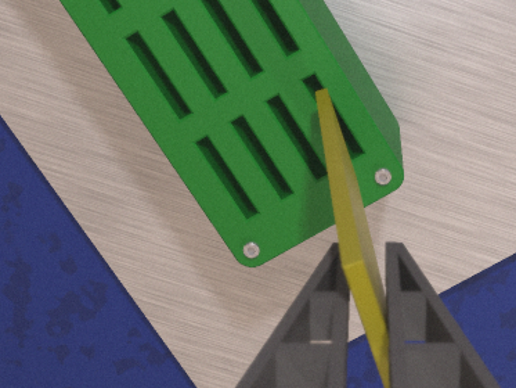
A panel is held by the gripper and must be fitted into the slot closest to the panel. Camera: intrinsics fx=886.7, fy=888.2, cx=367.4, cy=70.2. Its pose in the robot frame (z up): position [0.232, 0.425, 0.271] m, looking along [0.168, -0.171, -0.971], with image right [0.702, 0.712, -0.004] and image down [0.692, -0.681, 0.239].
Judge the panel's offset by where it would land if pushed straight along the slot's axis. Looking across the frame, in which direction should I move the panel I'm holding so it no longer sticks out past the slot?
To the left.
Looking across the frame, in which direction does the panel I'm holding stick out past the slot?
To the right.
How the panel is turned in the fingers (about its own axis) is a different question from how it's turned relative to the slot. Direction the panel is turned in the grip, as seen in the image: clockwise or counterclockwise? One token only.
counterclockwise
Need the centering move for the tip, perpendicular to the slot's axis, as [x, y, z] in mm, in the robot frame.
[-2.1, 0.7, 0.0]
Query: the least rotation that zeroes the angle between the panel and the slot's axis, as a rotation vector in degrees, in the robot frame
[5, -4, 0]
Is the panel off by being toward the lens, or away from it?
Away from the lens, 2 mm.
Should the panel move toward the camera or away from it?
toward
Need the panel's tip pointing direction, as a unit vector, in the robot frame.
[-0.06, -0.08, -0.99]
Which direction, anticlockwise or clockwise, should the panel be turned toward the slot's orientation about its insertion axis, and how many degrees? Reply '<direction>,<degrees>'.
anticlockwise,14
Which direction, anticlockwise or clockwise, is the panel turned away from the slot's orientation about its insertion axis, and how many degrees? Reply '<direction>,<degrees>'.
clockwise,14
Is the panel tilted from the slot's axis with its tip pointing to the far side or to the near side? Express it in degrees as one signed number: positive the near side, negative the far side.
-1
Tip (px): [335, 134]
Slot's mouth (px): [333, 118]
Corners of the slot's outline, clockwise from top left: [301, 81], [314, 74], [364, 154], [352, 161]
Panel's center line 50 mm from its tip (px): [351, 209]
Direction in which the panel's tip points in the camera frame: [-0.10, -0.23, 0.97]
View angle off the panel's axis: 18°
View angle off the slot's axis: 17°
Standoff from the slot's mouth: 8 mm
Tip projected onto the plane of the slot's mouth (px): [337, 125]
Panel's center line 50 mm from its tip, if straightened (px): [326, 212]
